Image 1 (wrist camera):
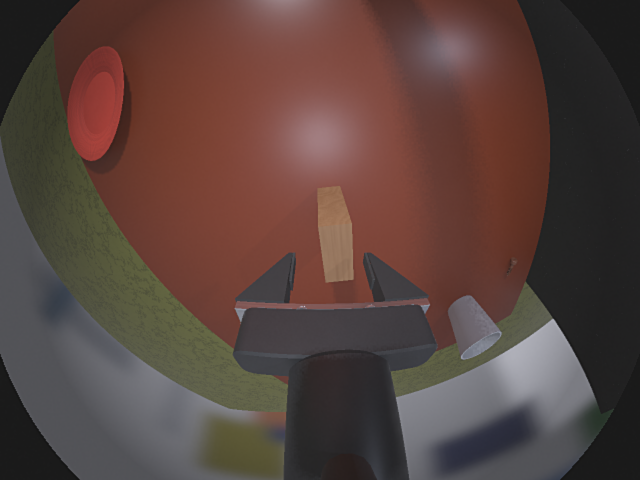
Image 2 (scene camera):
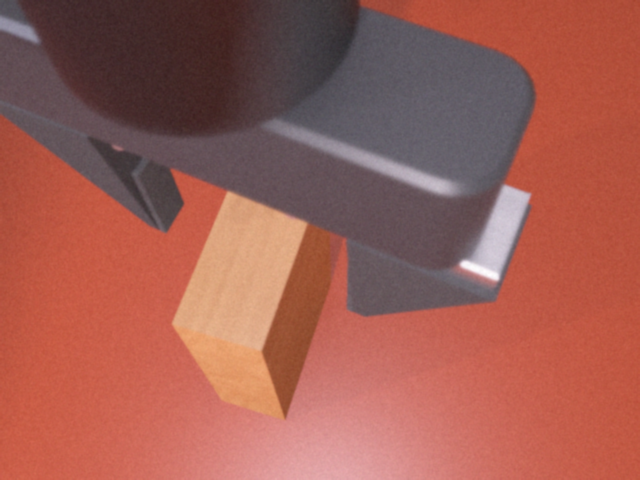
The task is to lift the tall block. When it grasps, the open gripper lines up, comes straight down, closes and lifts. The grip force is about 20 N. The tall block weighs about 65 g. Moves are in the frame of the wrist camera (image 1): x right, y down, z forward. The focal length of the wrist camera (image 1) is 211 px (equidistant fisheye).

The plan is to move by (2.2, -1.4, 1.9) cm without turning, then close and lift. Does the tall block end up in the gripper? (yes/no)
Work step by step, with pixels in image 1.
Open fingertips: (325, 238) and (384, 238)
Their height above the table: 7.0 cm
Way in: a finger hits the tall block at (324, 243).
Answer: no
